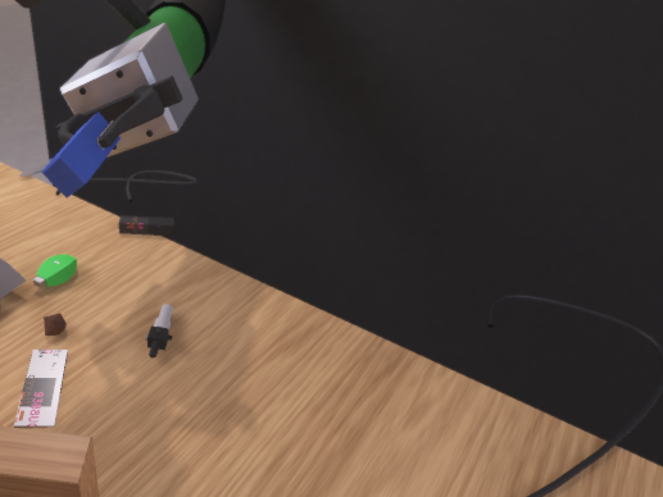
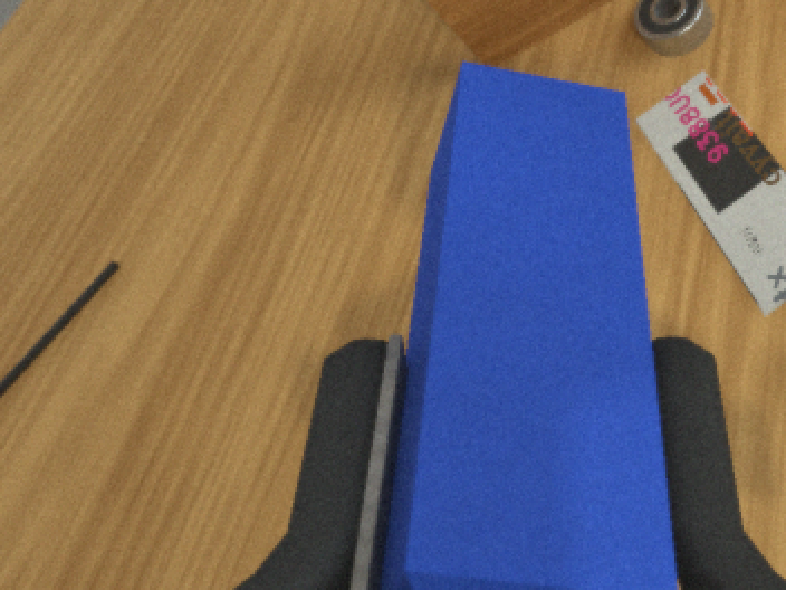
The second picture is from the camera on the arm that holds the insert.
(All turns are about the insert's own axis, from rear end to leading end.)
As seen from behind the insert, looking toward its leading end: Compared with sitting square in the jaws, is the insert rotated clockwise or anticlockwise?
Clockwise
